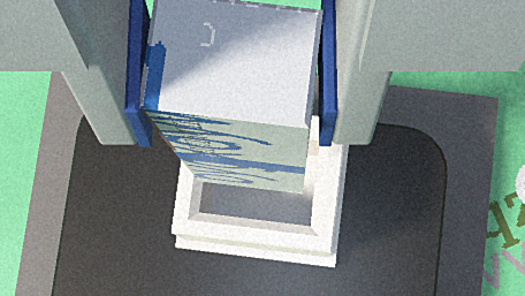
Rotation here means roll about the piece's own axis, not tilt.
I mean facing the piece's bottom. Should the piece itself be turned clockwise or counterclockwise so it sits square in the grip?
clockwise
